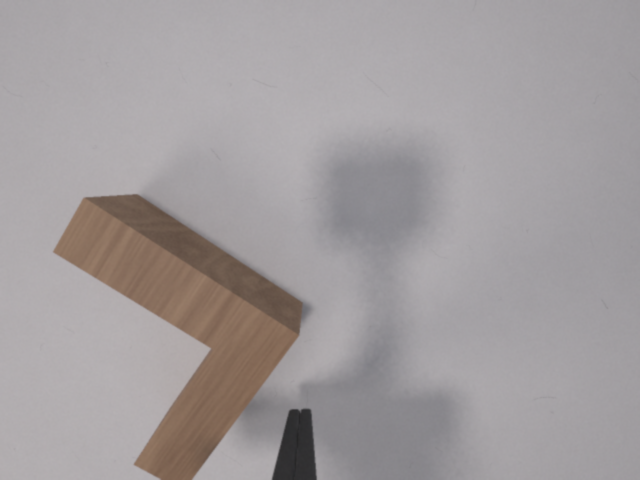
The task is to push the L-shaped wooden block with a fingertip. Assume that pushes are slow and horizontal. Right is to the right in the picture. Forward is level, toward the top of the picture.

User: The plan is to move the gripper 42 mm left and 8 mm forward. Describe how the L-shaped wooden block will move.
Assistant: It slides, and turns clockwise by about 20° (seen from above).

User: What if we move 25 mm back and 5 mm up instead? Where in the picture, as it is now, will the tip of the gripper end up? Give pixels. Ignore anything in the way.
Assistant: [300, 479]
